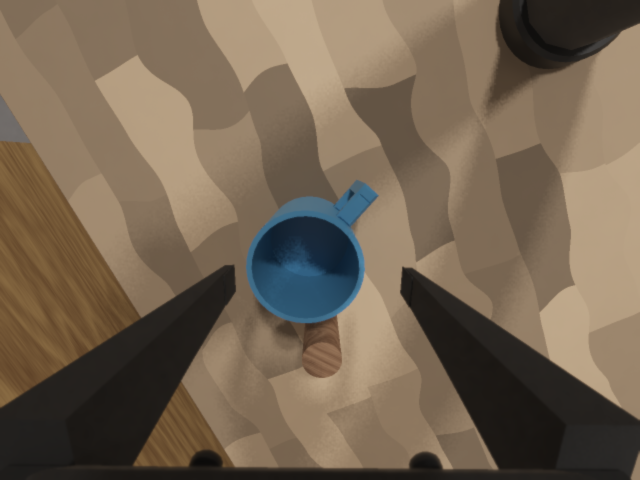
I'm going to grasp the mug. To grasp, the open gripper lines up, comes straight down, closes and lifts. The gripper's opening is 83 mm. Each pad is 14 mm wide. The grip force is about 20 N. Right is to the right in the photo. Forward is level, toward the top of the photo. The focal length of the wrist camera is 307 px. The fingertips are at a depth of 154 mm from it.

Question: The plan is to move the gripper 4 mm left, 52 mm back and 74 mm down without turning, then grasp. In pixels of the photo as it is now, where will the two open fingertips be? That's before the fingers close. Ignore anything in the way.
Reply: (259, 306) and (366, 307)

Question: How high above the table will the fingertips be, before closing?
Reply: 49 mm

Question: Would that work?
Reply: No
